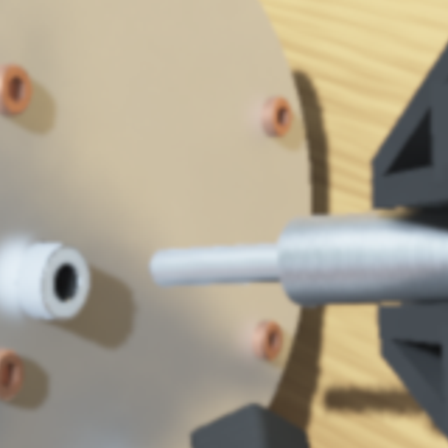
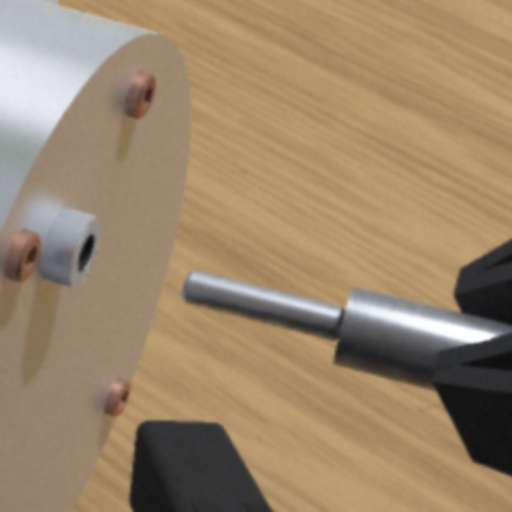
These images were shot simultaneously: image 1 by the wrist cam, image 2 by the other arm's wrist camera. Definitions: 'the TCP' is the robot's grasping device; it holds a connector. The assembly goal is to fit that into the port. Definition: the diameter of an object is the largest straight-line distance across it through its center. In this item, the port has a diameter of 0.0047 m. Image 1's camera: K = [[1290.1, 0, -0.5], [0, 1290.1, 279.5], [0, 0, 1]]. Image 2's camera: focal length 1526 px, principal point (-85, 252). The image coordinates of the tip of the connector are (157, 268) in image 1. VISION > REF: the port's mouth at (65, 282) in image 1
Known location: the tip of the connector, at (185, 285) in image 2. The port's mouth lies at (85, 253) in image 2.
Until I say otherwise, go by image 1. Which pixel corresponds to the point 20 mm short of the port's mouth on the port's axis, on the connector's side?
(210, 296)

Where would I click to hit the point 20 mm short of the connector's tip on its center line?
(318, 260)

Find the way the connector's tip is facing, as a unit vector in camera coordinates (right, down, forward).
[-0.72, 0.03, 0.70]

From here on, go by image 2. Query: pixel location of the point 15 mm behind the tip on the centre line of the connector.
(316, 318)

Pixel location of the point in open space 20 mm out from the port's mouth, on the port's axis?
(251, 309)

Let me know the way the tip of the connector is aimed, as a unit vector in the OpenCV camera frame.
[-0.92, -0.24, 0.32]

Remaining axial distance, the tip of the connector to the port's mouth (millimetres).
11.5 mm

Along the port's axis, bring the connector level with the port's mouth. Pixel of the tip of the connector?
(93, 254)

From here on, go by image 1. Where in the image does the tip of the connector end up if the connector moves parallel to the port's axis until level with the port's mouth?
(78, 262)

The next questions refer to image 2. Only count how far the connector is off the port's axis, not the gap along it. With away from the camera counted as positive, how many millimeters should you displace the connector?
-3.1 mm

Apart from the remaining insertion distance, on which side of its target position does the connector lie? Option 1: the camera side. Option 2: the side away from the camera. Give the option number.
2

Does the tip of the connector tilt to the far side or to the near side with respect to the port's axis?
near side

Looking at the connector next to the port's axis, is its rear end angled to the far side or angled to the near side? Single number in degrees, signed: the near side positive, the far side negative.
-4

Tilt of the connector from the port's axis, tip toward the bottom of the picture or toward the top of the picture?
down

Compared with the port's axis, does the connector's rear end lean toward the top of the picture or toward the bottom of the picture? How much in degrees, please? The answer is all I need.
4 degrees up

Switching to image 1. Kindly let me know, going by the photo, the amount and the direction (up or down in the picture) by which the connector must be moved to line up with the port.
Down, 2.4 mm

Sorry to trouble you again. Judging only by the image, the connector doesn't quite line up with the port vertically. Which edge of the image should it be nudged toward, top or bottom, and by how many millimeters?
Bottom, 2.4 mm

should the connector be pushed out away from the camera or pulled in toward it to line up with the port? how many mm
pulled in toward the camera, 1.9 mm

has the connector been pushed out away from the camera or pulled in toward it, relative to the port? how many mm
pushed out away from the camera, 1.9 mm
